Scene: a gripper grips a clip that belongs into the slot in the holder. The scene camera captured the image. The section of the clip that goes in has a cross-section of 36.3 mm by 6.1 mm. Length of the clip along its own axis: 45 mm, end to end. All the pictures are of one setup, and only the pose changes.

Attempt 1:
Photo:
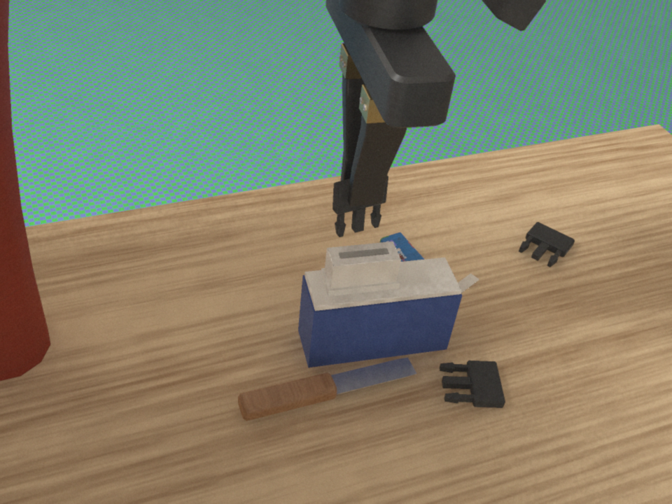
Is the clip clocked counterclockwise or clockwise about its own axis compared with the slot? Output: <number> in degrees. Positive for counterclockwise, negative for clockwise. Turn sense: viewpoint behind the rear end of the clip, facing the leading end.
12

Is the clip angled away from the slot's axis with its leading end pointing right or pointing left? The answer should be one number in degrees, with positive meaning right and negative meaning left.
3

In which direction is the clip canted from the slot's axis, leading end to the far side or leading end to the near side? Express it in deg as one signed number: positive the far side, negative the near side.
-3

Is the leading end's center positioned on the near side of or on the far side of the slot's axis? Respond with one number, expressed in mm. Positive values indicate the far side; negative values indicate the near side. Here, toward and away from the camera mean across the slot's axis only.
18.0
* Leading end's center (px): (357, 230)
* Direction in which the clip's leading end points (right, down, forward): [-0.04, 0.77, 0.64]

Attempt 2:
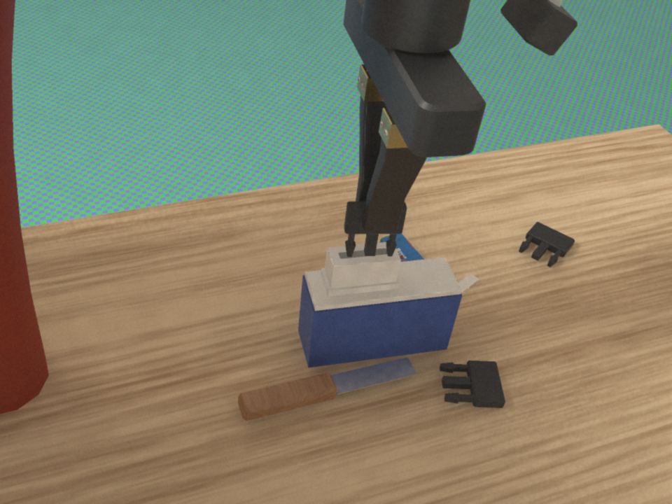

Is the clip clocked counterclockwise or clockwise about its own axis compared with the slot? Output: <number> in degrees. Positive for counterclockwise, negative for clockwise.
-7

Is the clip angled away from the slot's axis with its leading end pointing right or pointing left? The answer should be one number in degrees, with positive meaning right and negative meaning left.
0

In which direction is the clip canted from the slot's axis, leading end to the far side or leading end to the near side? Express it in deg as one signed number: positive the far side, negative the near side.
0

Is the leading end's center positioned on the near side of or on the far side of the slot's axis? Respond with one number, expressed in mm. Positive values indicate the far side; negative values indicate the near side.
-7.3
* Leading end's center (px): (369, 253)
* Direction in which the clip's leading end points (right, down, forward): [-0.08, 0.73, 0.67]

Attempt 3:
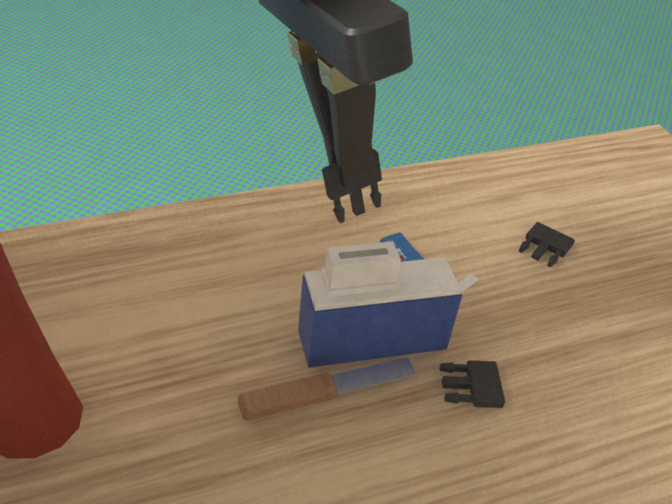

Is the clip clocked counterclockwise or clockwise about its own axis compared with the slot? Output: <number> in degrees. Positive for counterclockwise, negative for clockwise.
11

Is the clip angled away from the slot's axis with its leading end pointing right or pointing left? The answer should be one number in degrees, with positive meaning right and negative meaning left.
14

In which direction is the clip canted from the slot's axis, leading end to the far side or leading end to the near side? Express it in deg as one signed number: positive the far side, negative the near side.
-1

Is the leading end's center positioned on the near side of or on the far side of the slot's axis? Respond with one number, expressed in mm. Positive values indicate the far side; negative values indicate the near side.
12.2
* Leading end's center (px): (359, 212)
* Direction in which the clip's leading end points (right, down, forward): [0.16, 0.75, 0.64]
